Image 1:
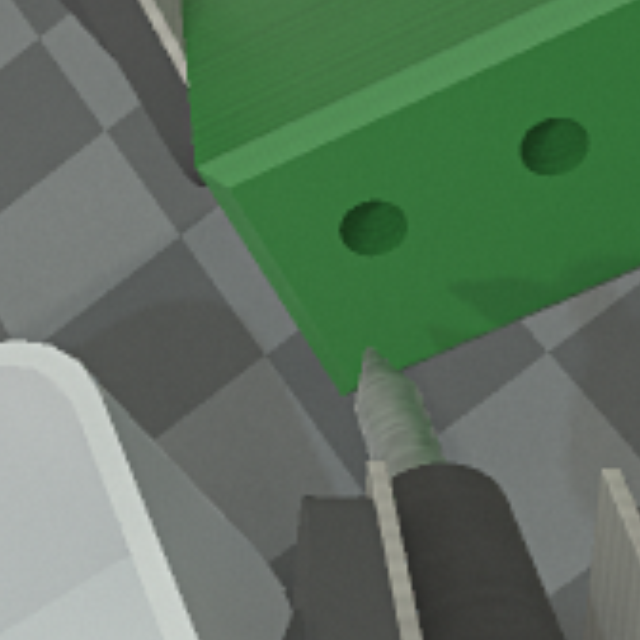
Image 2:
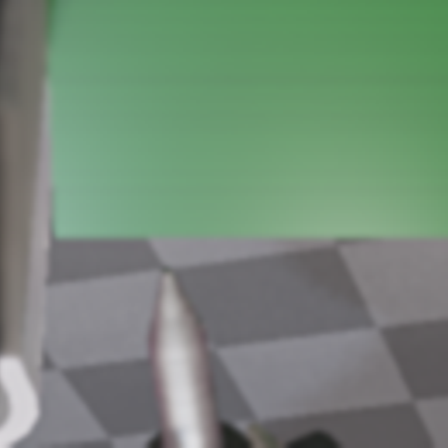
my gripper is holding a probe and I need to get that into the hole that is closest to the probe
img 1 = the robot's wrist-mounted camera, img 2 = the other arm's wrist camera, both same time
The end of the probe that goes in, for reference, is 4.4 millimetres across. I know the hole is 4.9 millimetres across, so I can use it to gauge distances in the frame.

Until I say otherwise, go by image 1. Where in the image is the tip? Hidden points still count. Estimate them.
(369, 351)

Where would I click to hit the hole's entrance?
(373, 228)

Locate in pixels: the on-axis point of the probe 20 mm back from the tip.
(431, 524)

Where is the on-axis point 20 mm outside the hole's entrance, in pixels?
(408, 406)

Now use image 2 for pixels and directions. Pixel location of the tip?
(166, 270)

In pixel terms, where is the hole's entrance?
(196, 139)

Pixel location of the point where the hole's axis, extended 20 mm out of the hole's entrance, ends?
(192, 336)

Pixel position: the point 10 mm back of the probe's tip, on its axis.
(182, 370)

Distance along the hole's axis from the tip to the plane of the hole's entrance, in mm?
13.0 mm

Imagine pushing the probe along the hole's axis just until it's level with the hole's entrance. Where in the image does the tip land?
(167, 139)

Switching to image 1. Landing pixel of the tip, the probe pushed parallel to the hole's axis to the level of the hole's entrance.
(349, 239)

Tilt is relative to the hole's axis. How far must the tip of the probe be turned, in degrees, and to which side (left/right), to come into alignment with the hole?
5 degrees, right

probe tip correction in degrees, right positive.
5

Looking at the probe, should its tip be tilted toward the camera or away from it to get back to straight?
toward

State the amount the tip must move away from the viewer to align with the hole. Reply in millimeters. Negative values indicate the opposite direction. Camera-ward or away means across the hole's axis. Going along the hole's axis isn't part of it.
-0.6
